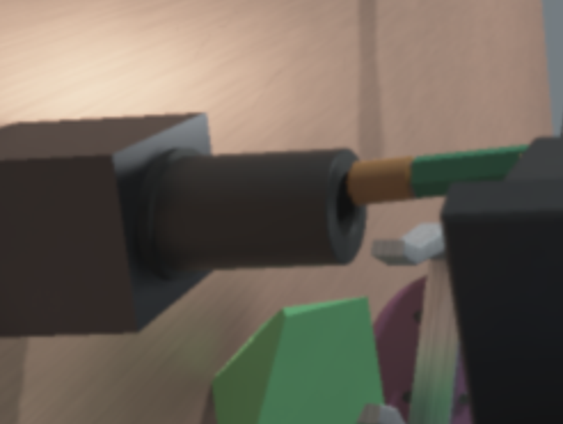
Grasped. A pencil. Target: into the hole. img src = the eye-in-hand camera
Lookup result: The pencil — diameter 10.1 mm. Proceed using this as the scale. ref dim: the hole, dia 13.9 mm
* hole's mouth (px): (348, 205)
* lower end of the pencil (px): (354, 184)
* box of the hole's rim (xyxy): [337, 175, 359, 236]
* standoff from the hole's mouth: 3 mm
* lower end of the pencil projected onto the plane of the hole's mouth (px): (343, 184)

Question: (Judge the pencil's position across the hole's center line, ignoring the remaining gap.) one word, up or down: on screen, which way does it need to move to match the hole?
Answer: down

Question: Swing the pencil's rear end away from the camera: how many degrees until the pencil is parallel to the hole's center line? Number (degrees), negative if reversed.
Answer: 1.8
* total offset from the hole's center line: 6 mm
